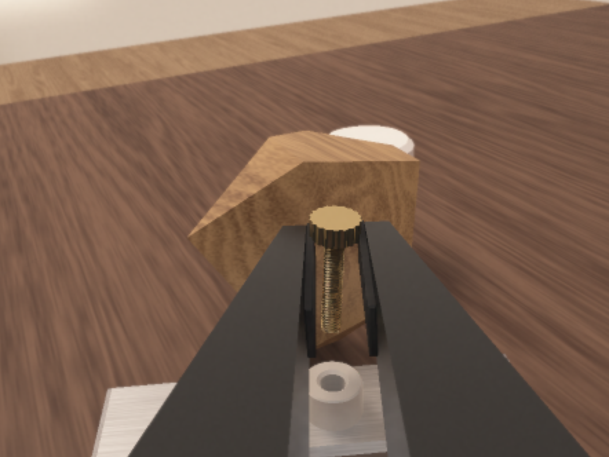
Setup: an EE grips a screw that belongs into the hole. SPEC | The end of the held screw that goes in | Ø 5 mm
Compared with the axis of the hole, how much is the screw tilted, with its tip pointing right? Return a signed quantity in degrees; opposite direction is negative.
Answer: -3

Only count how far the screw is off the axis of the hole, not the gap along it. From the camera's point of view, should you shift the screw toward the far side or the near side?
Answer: The near side

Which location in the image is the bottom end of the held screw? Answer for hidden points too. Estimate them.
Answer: [330, 328]

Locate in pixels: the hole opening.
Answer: [332, 380]

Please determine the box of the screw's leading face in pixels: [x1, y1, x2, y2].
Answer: [321, 322, 340, 334]

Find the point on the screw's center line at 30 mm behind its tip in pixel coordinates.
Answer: [335, 223]

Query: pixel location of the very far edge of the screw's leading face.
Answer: [330, 322]

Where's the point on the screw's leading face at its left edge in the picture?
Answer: [321, 327]

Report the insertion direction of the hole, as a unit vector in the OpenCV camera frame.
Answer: [0.06, 0.91, 0.41]

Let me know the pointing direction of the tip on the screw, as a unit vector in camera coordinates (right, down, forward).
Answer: [0.01, 0.90, 0.43]

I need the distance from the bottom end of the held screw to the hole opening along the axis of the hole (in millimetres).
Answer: 12.7 mm

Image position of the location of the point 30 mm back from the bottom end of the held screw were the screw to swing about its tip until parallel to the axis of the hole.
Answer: [328, 221]

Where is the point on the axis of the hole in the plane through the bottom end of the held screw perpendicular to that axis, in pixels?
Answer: [331, 339]
